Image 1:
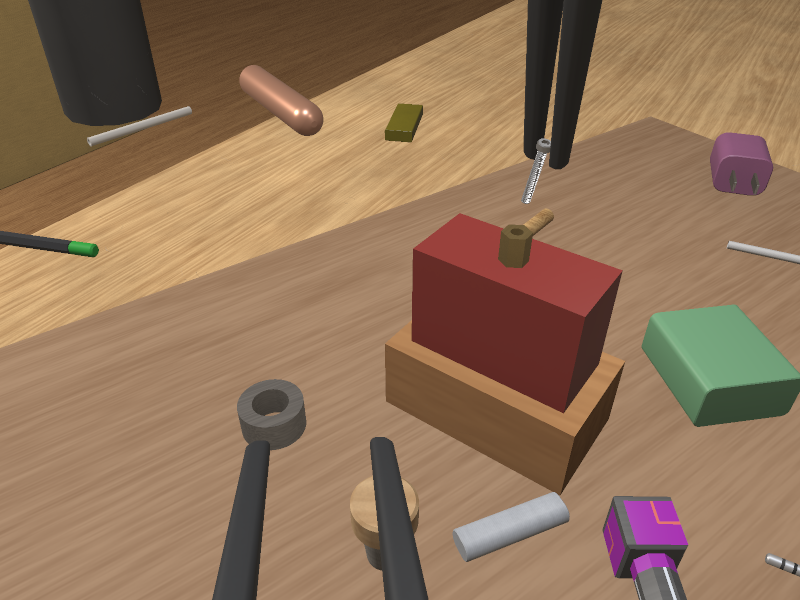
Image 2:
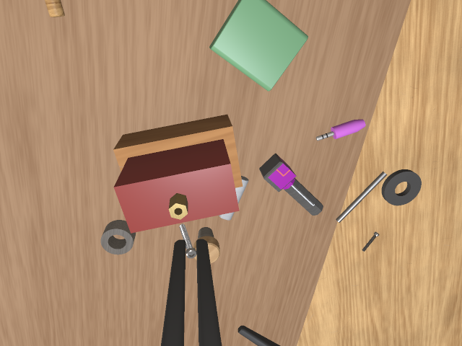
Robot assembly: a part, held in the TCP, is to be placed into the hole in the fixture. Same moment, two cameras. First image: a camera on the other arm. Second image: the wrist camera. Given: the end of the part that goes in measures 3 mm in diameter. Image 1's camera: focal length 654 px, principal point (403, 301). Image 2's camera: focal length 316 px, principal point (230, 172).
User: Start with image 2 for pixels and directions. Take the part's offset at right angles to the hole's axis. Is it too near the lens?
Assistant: No
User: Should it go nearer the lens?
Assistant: Yes
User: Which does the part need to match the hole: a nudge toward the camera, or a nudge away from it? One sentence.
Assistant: It needs a nudge toward the camera.
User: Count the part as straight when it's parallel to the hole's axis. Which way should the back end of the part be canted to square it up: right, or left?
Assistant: It should be canted left.
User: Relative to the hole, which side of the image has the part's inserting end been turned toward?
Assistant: Left
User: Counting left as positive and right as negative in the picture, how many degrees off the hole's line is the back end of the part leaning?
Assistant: -12°
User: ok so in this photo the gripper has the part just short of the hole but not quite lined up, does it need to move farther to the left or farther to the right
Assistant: farther to the left
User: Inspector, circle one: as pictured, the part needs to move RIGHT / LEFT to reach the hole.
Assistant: Left
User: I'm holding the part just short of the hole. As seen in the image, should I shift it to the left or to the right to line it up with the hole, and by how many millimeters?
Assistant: To the left, 2.4 mm
